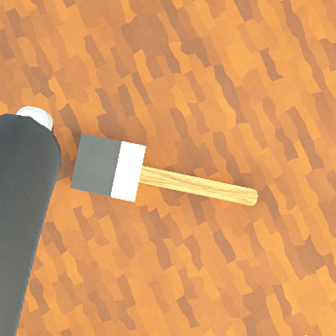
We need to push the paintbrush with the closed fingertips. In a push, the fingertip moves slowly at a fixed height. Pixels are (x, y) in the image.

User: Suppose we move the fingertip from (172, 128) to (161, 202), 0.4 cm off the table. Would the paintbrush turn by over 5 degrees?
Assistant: Yes
